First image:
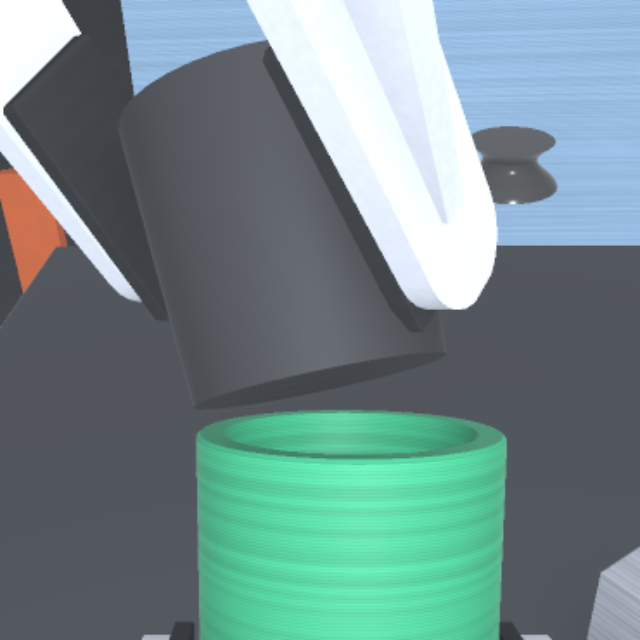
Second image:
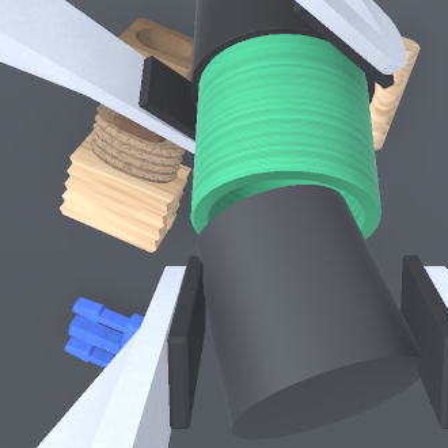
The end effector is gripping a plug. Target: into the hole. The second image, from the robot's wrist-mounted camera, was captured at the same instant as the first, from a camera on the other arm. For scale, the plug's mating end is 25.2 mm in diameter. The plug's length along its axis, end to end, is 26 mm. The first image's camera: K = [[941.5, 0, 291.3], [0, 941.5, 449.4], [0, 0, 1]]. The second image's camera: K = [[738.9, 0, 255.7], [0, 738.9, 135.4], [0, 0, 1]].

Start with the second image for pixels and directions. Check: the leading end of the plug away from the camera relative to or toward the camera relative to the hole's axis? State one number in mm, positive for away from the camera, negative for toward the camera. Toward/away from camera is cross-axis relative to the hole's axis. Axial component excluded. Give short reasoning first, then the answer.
The second image: leading end at (272, 229), hole at (285, 221)
The first image: leading end at (319, 382), hole at (350, 430)
Let g be the gap along the axis, d the offset away from the second image's camera, and s the offset to the right in the second image
s ≈ -2.2 mm
In the second image it looks 1.2 mm out along the axis: 0.87 g + 0.49 d = 1.2
In the first image it looks -2.8 mm across the axis (right is positive): 0.59 d - 0.81 s = -2.8
Solving: g = 5.8 mm, d = -7.8 mm
=> -7.8

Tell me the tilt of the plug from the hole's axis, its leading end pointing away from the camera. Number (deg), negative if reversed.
-1

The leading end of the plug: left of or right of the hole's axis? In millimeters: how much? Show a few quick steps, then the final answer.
Leading end at (272, 229), hole at (285, 221)
Gap along the axis ≈ 5.7 mm
Pushed straight in, it lands at (271, 196)
Its miss has a component of 13.7 px left
Scale that way ≈ 6.31 px/mm
Offset = 13.7 / 6.31 = 2.2 mm
=> left, 2.2 mm

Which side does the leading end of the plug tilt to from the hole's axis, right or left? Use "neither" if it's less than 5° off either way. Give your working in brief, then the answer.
Leading end at (272, 229)
20 mm back along its center line: (315, 356)
If it were straight, that would be at (273, 361)
The difference has a component of 41.9 px right
At about 7.46 px/mm, that's 41.9 / 7.46 = 5.6 mm
Its back end leans asin(5.6 / 20) = 16° that way, so its leading end points left
=> left
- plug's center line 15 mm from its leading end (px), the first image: (286, 223)
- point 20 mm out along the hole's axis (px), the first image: (352, 227)
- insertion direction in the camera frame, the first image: [0.00, 0.98, 0.18]
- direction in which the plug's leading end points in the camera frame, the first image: [0.21, 0.98, -0.02]
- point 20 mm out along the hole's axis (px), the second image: (288, 341)
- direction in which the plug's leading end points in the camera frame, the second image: [-0.28, -0.78, 0.56]
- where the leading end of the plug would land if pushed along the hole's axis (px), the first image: (319, 443)

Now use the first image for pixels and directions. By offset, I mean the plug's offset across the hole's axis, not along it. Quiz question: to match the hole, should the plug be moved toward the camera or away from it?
Away from it

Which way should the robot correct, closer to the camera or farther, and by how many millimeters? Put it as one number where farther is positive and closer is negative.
+7.5 mm
